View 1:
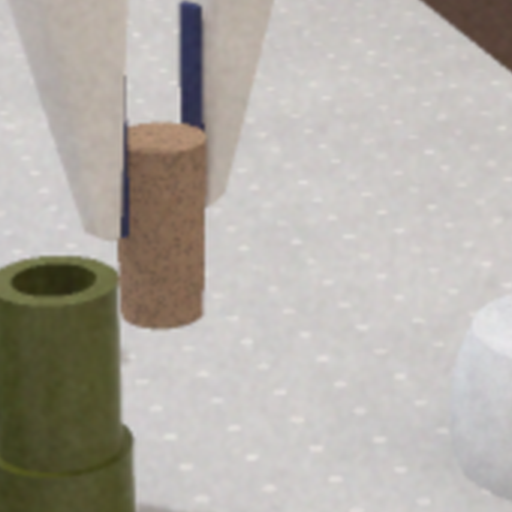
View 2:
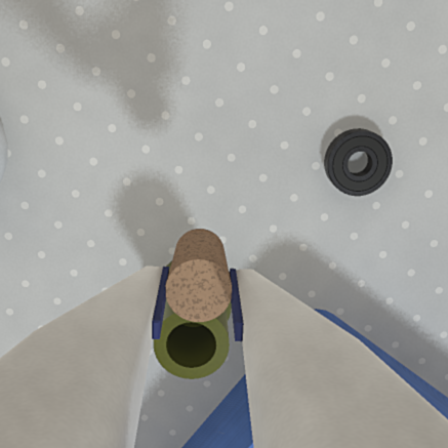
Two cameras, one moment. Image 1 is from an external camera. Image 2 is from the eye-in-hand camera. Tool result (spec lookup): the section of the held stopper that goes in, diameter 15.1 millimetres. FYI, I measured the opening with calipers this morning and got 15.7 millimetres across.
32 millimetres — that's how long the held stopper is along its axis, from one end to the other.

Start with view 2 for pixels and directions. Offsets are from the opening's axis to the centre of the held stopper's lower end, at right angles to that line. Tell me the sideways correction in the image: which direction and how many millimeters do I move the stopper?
Left, 1.4 mm
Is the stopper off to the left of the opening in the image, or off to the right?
It's off to the right.
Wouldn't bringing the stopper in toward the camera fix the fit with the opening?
No
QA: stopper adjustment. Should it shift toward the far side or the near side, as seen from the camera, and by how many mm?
Far side, 31.2 mm
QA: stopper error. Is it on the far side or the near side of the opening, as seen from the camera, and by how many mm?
Near side, 31.2 mm
